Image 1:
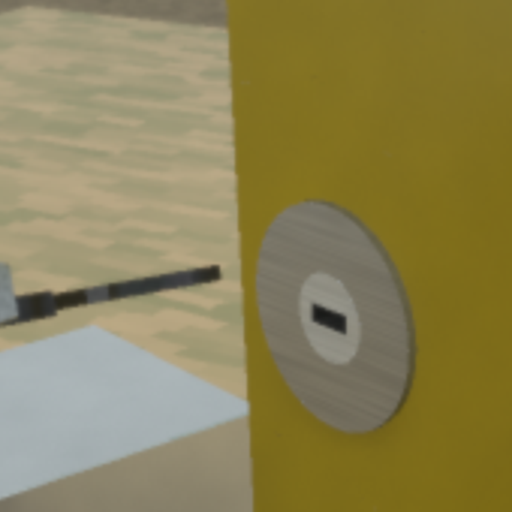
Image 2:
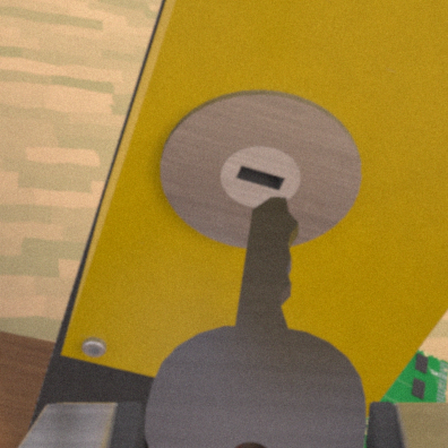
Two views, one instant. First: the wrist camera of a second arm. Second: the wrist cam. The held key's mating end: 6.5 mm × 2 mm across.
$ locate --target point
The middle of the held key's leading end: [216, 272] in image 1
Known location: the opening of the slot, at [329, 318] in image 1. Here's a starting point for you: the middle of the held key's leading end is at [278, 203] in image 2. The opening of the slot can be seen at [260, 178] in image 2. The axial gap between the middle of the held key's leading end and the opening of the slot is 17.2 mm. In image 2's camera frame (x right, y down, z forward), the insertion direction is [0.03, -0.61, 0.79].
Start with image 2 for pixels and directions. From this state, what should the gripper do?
Swing the held key's back end 3.2 degrees to the right and 5.1 degrees away from the viewer, pivoting on its tip. Twist it 19.2 degrees clockwise, as seen from its back end. Move the held key 2.7 mm to the left and 10.2 mm away from the viewer. Then guide it straight in.
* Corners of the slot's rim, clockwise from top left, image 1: [311, 302], [346, 315], [347, 335], [312, 321]
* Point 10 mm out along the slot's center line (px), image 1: [269, 338]
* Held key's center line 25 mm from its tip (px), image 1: [34, 305]
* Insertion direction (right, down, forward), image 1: [0.76, -0.25, 0.60]
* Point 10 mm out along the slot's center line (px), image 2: [258, 221]
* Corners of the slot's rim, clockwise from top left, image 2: [241, 165], [285, 178], [279, 190], [235, 178]
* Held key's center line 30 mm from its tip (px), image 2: [260, 380]
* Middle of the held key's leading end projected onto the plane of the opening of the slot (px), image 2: [279, 125]
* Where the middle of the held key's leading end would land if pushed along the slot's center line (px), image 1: [323, 241]
